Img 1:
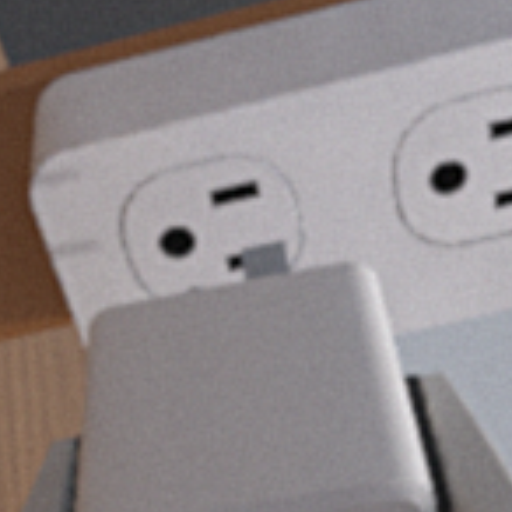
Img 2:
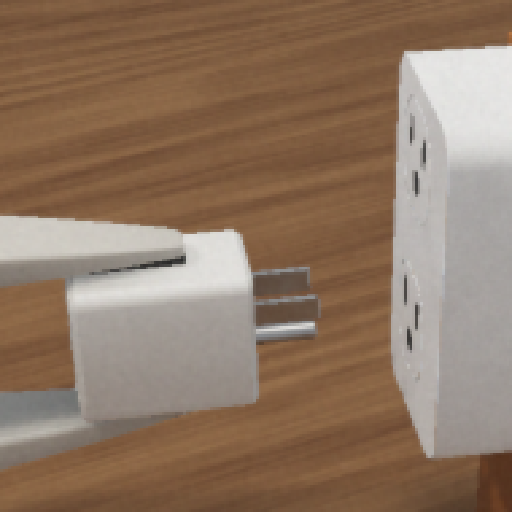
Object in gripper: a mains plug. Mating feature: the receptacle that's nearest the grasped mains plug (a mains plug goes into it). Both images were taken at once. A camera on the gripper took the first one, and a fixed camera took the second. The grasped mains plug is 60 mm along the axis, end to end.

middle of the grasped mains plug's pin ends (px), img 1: [236, 290]
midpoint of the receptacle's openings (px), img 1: [212, 234]
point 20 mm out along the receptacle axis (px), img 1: [222, 304]
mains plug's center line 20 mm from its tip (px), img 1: [244, 373]
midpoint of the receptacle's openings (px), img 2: [410, 319]
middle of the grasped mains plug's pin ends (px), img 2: [314, 309]
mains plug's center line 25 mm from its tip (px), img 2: [214, 320]
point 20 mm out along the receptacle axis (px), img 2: [332, 327]
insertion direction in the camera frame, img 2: [0.97, -0.11, 0.22]
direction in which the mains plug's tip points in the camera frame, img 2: [0.98, -0.12, 0.18]
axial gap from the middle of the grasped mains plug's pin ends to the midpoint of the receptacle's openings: 23.6 mm
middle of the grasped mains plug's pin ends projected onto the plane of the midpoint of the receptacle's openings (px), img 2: [406, 301]
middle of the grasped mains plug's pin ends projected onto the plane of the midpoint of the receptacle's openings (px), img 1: [223, 208]

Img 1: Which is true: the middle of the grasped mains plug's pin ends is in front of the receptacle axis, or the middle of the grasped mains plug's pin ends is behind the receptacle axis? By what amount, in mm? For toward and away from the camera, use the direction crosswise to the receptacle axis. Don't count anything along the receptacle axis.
4.5 mm in front

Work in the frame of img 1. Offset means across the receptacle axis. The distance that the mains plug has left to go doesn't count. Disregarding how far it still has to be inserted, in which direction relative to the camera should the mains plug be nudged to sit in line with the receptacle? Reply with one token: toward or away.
away

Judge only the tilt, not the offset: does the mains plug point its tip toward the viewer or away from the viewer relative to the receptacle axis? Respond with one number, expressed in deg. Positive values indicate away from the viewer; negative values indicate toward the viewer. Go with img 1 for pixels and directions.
+1

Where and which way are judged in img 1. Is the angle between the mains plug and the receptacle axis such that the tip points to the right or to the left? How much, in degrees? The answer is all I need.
2° right

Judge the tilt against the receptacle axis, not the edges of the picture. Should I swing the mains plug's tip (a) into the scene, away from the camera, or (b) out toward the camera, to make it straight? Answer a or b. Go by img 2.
a
